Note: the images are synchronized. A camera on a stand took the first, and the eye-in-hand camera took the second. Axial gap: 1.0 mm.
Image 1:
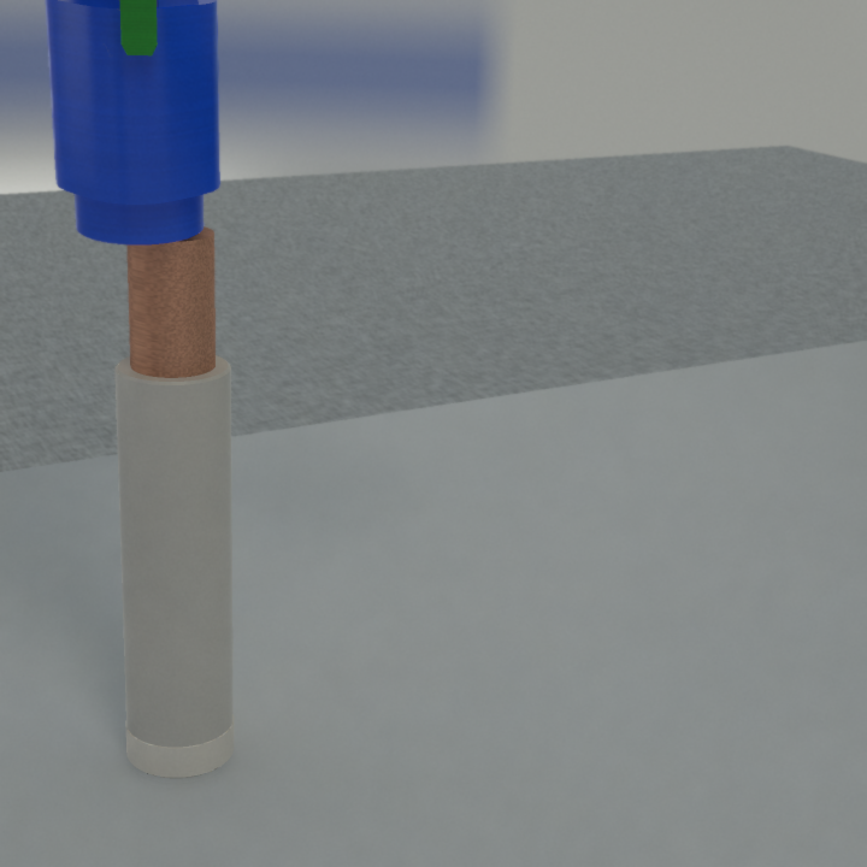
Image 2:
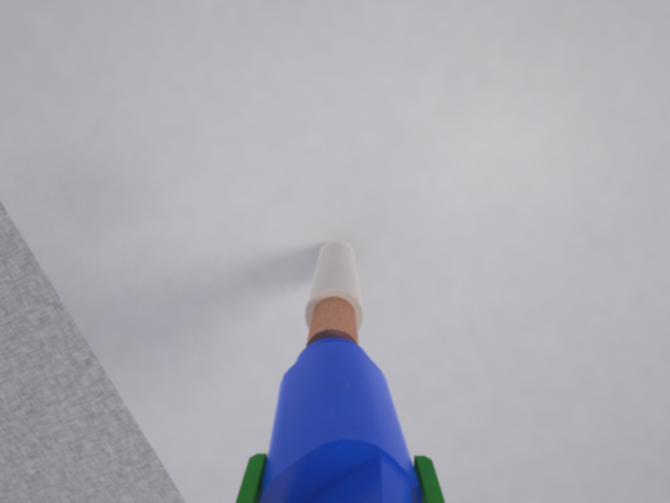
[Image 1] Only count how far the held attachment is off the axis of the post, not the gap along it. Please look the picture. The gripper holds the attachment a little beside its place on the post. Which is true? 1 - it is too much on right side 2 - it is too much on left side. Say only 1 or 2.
2
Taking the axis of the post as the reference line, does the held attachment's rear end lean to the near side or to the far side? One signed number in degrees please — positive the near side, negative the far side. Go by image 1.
4
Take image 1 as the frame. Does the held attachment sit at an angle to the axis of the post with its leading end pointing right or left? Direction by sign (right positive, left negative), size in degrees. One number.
1
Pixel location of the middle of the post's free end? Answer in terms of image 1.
[170, 232]
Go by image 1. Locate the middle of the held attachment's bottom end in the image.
[140, 227]
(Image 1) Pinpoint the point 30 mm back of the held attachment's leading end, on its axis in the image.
[135, 84]
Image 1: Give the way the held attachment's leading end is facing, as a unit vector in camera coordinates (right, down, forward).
[-0.04, 0.92, 0.39]
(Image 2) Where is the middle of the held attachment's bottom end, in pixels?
[332, 372]
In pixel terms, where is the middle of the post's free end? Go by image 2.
[332, 354]
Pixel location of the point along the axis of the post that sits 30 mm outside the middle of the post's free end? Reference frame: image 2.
[329, 416]
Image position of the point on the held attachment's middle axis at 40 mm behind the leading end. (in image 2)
[339, 476]
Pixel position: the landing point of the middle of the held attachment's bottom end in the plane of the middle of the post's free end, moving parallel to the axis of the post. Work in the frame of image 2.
[332, 370]
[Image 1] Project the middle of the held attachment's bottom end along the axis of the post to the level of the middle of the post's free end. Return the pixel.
[140, 232]
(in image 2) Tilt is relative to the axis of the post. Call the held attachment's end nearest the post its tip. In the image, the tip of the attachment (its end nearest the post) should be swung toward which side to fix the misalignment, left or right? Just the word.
right
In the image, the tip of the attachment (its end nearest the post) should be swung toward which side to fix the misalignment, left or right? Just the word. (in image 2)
right
